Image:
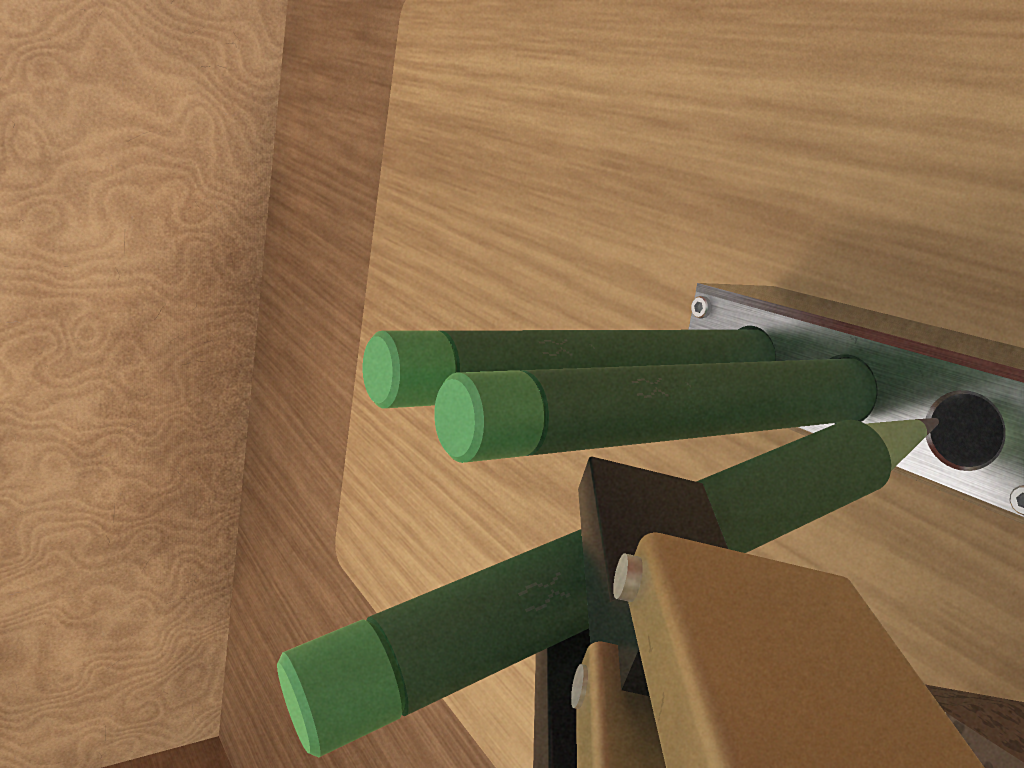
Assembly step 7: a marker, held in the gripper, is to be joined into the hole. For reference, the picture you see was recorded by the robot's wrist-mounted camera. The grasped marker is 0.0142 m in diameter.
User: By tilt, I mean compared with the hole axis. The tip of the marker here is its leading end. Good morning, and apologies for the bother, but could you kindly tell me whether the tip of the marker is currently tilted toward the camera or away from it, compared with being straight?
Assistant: Toward
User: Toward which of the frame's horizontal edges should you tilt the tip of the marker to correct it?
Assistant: Toward the bottom edge
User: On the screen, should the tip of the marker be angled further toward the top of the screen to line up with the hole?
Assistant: No
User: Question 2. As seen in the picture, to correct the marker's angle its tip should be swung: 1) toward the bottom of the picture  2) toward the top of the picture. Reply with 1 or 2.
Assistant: 1
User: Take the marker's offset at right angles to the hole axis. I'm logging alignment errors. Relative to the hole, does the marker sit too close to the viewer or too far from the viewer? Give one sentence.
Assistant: It sits too far from the viewer.
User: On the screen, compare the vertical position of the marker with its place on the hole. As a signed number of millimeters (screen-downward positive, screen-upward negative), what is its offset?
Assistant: -2.5 mm
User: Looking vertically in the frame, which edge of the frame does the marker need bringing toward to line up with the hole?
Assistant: The bottom edge
